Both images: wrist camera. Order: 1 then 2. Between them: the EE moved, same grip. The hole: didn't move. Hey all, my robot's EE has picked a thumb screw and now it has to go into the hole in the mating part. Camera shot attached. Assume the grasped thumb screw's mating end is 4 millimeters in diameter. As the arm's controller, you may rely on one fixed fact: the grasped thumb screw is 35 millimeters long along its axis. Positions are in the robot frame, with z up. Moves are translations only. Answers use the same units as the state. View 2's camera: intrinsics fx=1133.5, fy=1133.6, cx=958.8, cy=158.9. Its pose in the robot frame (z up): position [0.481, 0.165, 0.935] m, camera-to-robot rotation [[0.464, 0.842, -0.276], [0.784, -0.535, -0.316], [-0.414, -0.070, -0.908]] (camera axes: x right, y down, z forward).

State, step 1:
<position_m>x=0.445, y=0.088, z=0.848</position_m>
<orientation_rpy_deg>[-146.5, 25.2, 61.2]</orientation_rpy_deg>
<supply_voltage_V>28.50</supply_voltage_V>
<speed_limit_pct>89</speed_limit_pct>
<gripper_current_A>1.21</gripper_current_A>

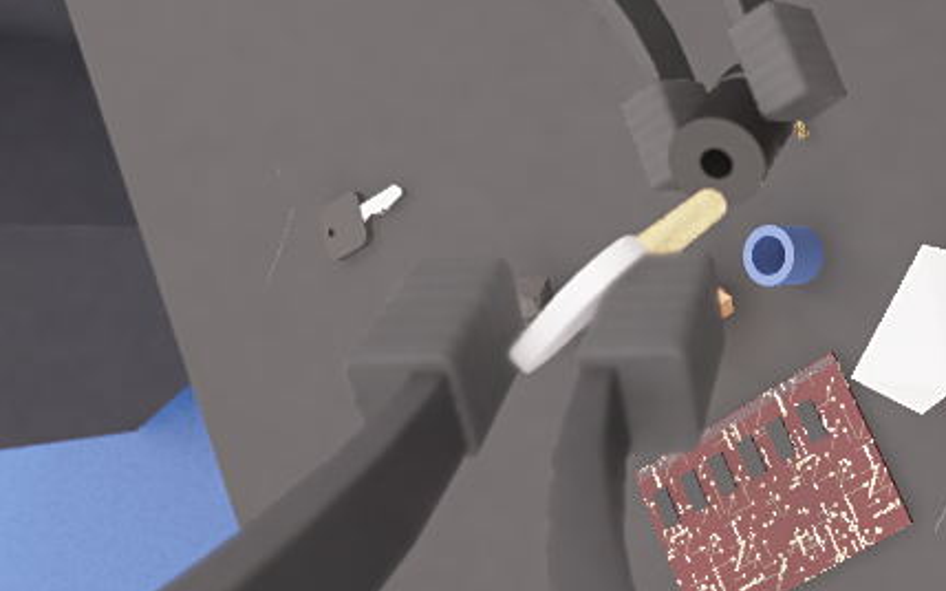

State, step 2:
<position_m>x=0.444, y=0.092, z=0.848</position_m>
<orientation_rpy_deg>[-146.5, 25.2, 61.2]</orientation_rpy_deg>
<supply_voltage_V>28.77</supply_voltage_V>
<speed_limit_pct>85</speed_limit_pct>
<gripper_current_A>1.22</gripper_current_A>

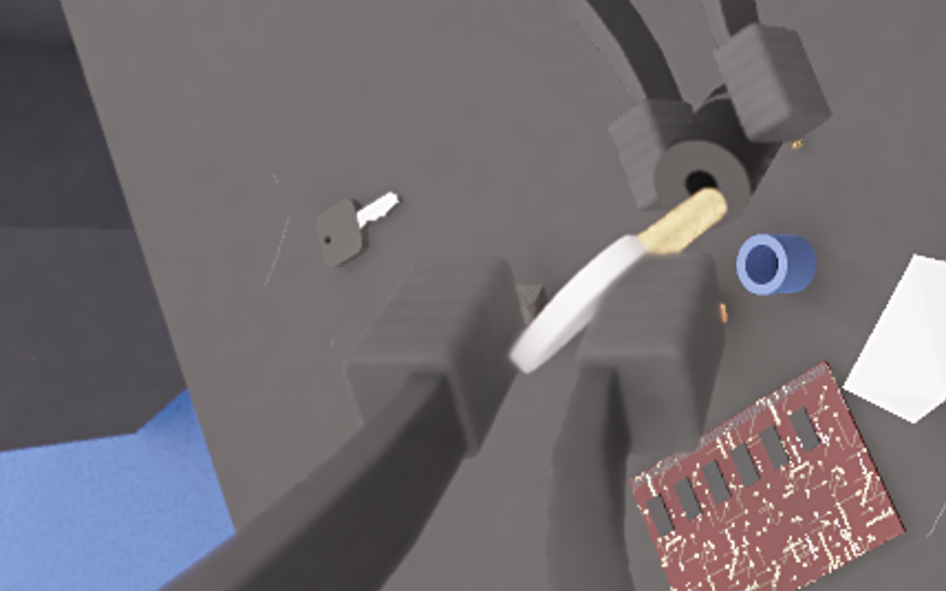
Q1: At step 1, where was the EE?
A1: x=0.445, y=0.088, z=0.848

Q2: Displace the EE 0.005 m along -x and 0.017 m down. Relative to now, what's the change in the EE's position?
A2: x=-0.005, y=0.000, z=-0.017

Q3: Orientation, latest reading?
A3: [-146.5, 25.2, 61.2]
